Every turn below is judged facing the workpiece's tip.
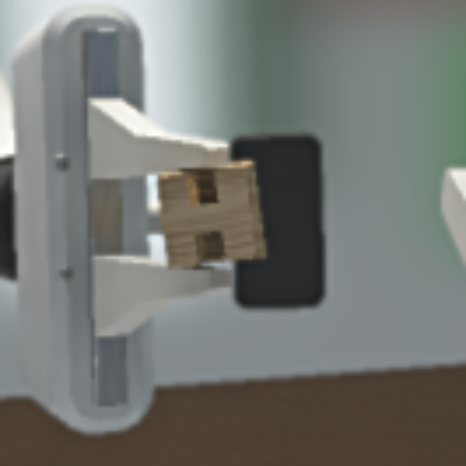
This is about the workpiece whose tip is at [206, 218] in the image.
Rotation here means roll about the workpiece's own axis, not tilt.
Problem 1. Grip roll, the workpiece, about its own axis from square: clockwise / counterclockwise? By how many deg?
Counterclockwise, 6 deg
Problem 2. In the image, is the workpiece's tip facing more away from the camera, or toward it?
Toward
